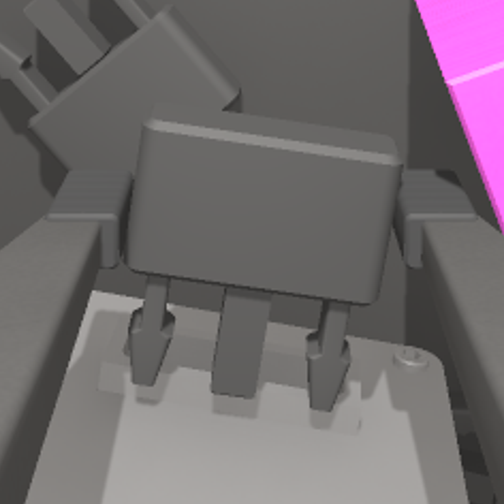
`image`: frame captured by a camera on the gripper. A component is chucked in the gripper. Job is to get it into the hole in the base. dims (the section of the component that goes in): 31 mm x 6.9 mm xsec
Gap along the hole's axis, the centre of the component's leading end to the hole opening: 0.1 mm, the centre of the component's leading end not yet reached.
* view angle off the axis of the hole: 60°
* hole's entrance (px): [235, 360]
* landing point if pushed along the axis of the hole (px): [232, 384]
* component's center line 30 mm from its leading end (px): [265, 184]
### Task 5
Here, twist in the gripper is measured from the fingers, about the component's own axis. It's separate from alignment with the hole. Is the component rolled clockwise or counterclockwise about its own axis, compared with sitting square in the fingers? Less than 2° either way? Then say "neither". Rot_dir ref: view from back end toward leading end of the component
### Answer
neither
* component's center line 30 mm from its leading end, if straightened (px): [265, 184]
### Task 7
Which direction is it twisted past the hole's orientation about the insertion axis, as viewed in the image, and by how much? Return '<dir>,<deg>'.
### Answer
counterclockwise,4
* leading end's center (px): [232, 384]
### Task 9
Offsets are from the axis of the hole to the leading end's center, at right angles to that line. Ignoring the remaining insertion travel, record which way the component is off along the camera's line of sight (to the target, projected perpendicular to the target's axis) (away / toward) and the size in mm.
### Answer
Toward, 6.5 mm
